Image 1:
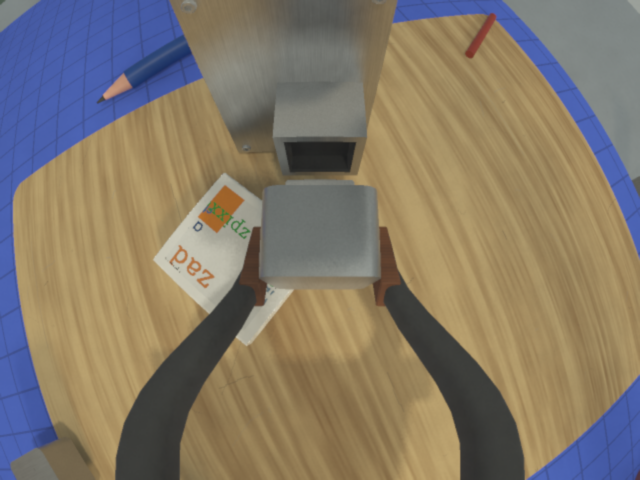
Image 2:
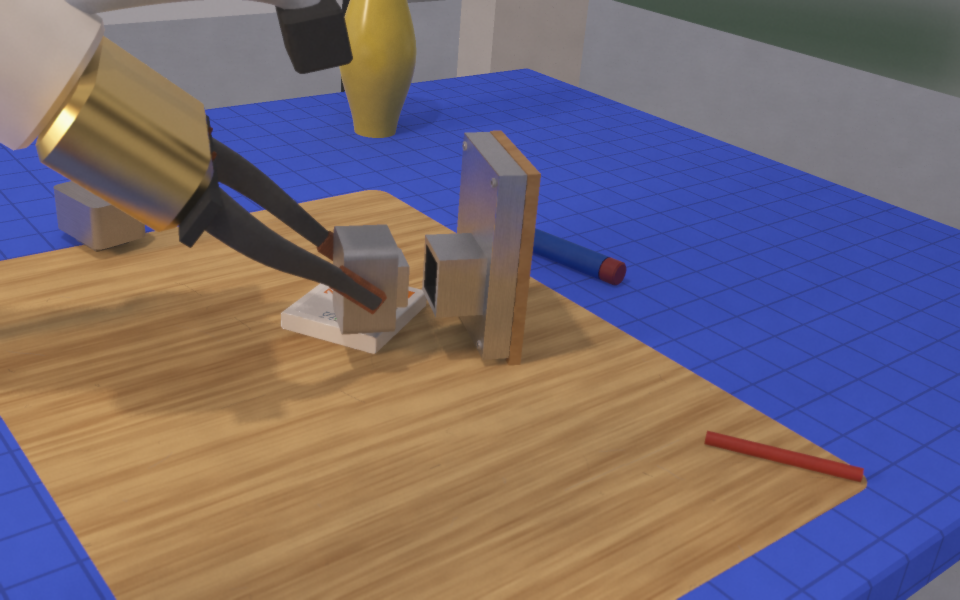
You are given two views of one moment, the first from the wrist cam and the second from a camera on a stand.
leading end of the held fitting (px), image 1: (319, 191)
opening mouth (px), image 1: (319, 158)
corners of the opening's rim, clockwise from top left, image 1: (286, 143), (353, 143), (347, 171), (292, 171)
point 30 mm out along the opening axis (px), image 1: (319, 237)
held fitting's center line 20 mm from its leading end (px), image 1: (319, 246)
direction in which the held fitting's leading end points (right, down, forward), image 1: [0.00, -0.97, 0.22]
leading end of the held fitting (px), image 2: (404, 277)
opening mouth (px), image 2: (430, 275)
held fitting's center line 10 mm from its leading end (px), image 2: (384, 278)
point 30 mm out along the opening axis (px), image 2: (370, 278)
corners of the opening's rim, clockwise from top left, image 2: (426, 245), (437, 264), (434, 306), (424, 285)
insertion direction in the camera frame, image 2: [0.96, -0.06, 0.27]
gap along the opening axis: 13 mm
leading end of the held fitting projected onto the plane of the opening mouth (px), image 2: (430, 275)
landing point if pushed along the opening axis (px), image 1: (319, 158)

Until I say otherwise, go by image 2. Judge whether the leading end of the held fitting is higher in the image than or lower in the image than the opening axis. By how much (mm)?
0 mm

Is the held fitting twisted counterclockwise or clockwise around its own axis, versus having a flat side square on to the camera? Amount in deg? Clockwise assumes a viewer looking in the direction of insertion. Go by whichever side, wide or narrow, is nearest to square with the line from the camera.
26° clockwise

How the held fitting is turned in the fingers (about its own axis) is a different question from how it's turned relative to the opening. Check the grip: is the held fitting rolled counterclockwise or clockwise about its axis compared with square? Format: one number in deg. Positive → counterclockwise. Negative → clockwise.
0

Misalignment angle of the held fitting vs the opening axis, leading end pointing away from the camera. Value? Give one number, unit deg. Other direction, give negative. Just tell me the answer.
0

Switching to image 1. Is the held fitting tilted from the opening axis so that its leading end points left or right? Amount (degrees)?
0°
